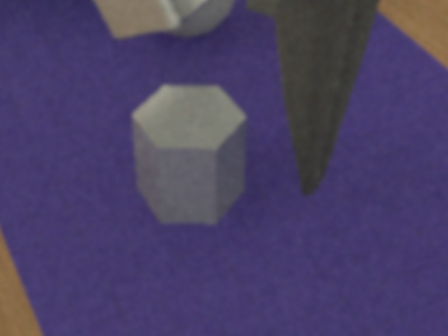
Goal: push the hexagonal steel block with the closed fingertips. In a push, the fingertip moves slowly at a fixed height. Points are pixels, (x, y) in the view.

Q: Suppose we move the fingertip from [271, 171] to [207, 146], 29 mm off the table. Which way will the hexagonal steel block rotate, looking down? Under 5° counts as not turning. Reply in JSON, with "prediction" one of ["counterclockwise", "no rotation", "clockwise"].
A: {"prediction": "no rotation"}

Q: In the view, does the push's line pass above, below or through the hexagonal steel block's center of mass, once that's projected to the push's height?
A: Through it

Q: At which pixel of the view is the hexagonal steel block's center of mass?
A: [189, 154]

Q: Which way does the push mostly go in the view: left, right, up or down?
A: left
